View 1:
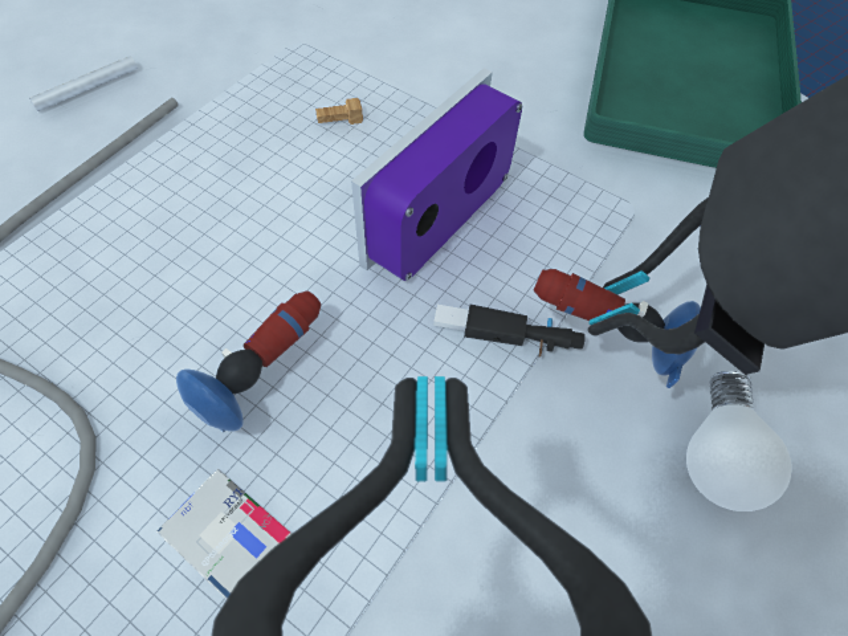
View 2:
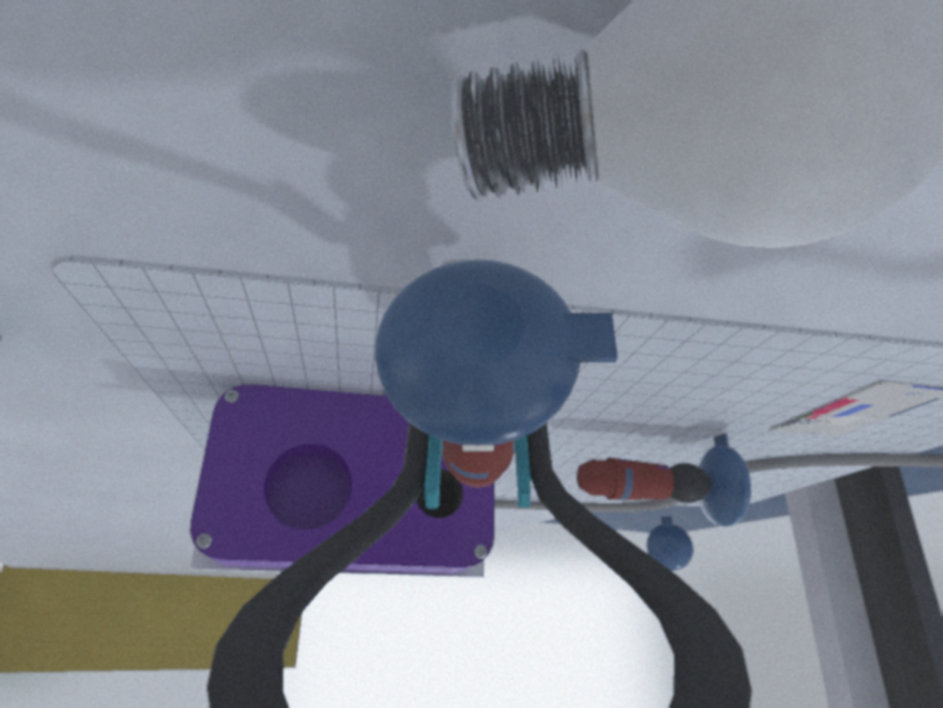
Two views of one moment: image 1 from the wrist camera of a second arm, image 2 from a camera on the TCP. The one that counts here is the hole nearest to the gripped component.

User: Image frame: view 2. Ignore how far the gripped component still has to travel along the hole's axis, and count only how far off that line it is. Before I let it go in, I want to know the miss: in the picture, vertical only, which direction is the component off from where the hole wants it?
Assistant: Down
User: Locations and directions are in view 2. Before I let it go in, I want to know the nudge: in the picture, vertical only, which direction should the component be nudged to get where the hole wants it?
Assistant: Up
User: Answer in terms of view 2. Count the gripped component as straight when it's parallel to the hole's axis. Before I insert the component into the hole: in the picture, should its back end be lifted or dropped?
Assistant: Dropped
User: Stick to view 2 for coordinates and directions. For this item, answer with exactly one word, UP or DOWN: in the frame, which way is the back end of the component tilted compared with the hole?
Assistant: UP
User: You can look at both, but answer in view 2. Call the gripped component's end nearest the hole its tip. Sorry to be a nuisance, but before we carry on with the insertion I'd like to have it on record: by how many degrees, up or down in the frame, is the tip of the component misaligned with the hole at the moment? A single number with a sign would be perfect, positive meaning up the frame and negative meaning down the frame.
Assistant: -4°
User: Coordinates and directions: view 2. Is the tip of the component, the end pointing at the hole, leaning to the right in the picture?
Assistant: Yes
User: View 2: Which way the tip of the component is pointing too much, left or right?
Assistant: It points too much to the right.
